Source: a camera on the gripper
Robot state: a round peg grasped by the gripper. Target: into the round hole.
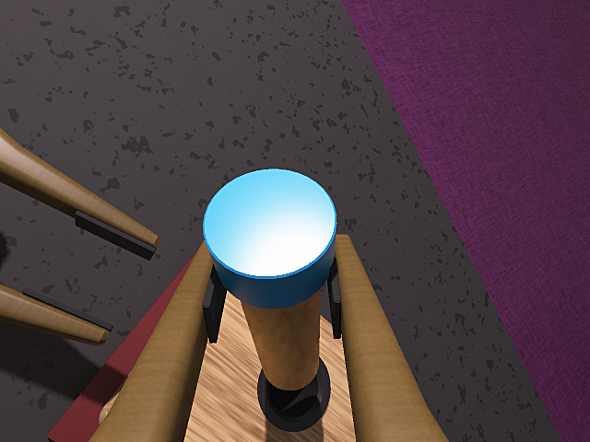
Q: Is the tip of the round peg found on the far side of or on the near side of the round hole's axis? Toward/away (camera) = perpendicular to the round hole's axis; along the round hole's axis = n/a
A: Near side

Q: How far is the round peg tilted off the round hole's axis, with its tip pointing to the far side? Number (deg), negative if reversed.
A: +30.1

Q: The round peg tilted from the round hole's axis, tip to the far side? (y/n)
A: Yes

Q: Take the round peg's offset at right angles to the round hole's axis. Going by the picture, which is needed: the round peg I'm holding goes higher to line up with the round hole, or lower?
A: lower

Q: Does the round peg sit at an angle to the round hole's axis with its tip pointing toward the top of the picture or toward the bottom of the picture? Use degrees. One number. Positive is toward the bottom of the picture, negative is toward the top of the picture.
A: +15.3

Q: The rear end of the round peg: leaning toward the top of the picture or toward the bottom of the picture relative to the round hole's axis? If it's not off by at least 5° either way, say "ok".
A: Up
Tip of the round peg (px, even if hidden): [290, 362]
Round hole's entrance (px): [295, 387]
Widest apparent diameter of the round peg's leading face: 48 px
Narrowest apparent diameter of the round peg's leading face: 47 px
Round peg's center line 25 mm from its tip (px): [287, 344]
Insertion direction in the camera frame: [-0.45, 0.27, 0.85]
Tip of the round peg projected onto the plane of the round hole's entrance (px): [275, 362]
